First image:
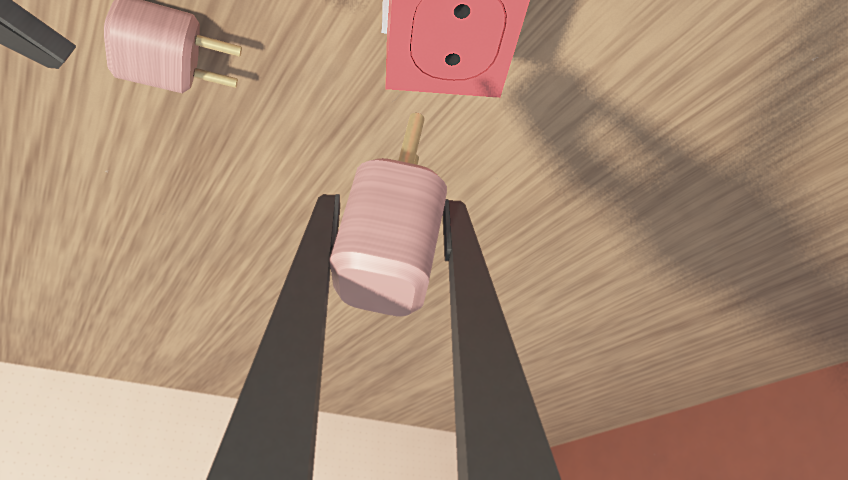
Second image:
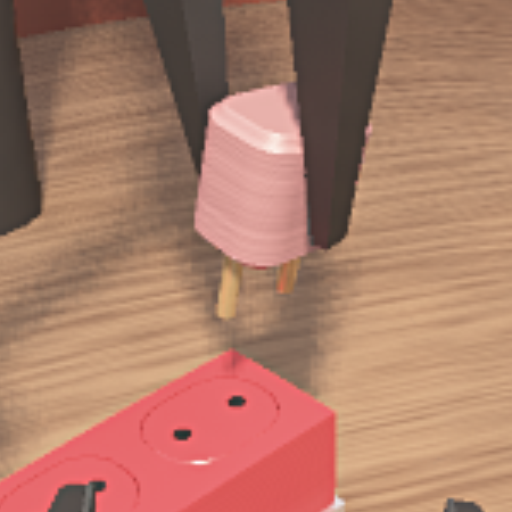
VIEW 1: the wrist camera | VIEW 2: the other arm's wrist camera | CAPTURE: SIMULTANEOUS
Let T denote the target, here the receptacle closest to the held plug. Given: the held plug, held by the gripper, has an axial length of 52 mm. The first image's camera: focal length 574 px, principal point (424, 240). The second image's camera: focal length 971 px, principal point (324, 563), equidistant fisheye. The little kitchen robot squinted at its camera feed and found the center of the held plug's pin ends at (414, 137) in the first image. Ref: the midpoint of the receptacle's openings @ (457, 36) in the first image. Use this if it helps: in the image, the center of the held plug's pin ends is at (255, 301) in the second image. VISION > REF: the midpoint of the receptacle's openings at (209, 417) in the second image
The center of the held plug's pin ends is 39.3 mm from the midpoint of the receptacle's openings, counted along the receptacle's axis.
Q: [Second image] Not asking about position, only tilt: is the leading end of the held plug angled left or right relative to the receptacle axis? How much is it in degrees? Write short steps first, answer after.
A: Leading end at (255, 301)
50 mm back along its center line: (292, 114)
If it were straight, that would be at (245, 104)
The difference has a component of 45.8 px right
At about 4.83 px/mm, that's 45.8 / 4.83 = 9.5 mm
Its rear end leans asin(9.5 / 50) = 11° that way, so its leading end points left
Answer: left, 11°
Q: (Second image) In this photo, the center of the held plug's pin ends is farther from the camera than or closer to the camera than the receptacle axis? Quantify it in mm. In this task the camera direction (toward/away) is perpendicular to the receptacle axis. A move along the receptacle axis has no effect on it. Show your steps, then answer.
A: The second image: leading end at (255, 301), receptacle at (209, 417)
The first image: leading end at (414, 137), receptacle at (457, 36)
Let g be the gap along the axis, d the offset away from the second image's camera, and s the offset to the right in the second image
s ≈ 13.7 mm
In the second image it looks 26.4 mm out along the axis: 0.78 g + 0.62 d - 0.02 s = 26.4
In the first image it looks -14.7 mm across the axis (right is positive): 0.63 d - 0.77 s = -14.7
Solving: g = 39.4 mm, d = -6.6 mm
Answer: closer, 6.6 mm
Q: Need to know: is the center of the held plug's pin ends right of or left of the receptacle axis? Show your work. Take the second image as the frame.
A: Leading end at (255, 301), receptacle at (209, 417)
Gap along the axis ≈ 39.3 mm
Pushed straight in, it lands at (262, 428)
Its miss has a component of 51.8 px right
Scale that way ≈ 3.78 px/mm
Offset = 51.8 / 3.78 = 13.7 mm
Answer: right
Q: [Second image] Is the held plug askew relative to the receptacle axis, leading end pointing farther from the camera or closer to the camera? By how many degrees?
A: farther, 6°
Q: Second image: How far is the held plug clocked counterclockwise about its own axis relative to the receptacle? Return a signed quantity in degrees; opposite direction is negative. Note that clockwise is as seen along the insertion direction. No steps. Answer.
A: 1
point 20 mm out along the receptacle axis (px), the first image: (460, 78)
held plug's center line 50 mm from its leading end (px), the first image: (377, 287)
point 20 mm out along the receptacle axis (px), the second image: (203, 356)
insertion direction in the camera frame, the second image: [0.00, 0.68, 0.74]
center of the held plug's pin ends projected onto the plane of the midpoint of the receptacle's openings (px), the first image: (414, 49)
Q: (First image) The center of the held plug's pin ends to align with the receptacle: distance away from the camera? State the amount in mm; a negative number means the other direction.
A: -4.5
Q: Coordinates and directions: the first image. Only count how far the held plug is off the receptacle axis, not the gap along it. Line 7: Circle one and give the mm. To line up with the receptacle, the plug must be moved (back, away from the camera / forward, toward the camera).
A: Forward, toward the camera, 4.5 mm
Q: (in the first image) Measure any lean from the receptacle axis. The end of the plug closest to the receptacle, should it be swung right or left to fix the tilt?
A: It should be swung left.
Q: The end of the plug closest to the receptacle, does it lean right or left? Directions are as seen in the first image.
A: It leans right.
